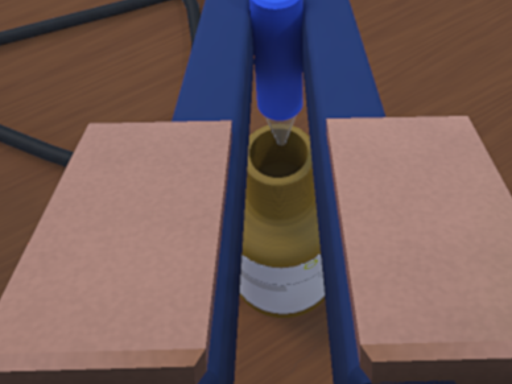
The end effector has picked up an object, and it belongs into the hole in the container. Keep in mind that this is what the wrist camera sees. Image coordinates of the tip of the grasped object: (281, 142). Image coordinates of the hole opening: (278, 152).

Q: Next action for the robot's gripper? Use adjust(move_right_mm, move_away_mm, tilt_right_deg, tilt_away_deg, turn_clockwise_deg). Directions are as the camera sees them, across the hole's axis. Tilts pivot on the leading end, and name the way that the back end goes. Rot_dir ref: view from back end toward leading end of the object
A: adjust(-1.0, -1.8, 0, 0, 0)
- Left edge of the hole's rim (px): (249, 154)
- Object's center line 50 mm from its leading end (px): (276, 16)
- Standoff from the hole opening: 2.2 mm
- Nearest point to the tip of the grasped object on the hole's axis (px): (278, 147)
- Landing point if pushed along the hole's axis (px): (281, 147)
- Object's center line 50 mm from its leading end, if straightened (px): (275, 15)
